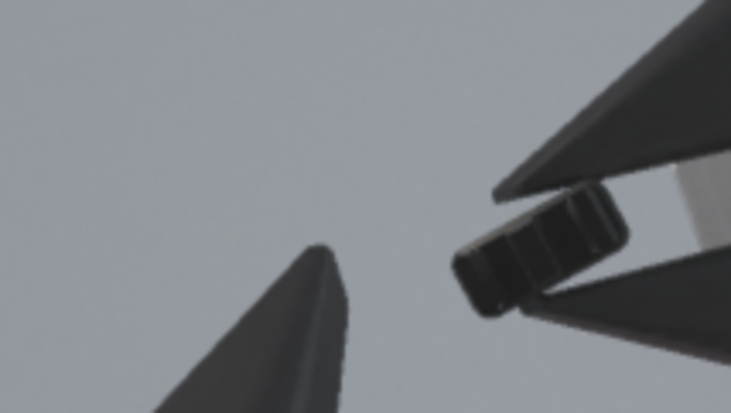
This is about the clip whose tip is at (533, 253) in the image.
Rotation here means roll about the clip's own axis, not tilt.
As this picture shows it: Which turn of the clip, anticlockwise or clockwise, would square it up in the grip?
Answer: clockwise
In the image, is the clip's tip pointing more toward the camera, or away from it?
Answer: toward
